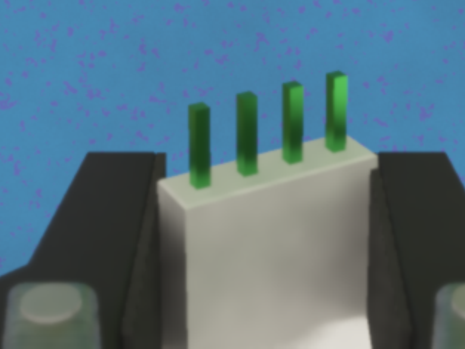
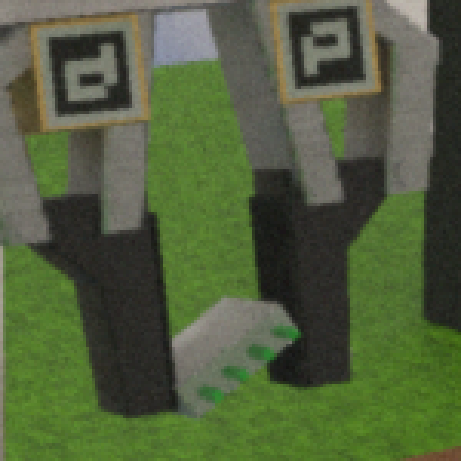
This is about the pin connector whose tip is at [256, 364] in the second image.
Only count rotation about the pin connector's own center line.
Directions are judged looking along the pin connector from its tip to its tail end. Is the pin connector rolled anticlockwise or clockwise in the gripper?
anticlockwise
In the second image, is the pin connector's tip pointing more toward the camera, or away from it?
toward
